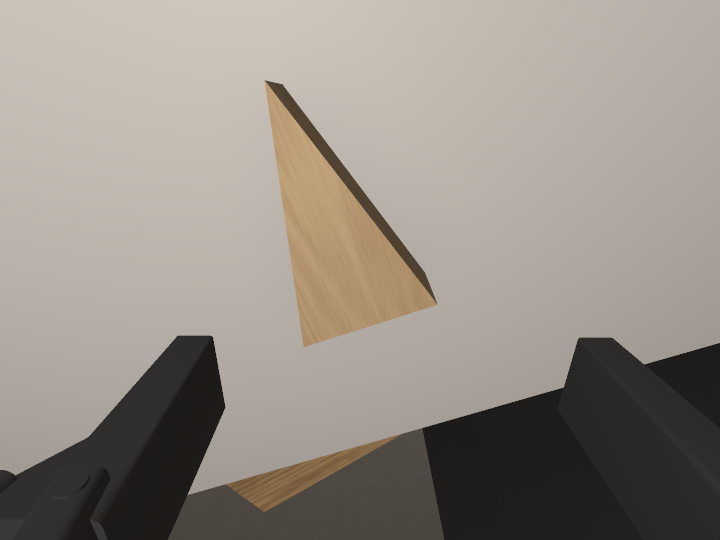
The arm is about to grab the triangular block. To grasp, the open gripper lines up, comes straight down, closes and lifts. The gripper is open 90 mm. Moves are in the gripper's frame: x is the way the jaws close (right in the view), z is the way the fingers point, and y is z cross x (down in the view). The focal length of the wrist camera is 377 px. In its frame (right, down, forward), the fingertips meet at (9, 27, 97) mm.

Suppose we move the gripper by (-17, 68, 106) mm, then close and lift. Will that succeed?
No

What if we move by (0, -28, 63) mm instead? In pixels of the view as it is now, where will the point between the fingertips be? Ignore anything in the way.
(382, 205)

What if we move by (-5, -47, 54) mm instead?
(372, 157)

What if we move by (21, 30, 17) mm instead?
(447, 414)

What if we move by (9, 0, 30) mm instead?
(414, 315)

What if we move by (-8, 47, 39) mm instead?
(361, 404)

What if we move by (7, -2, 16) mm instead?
(414, 332)

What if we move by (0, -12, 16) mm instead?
(391, 305)

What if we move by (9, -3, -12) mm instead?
(440, 398)
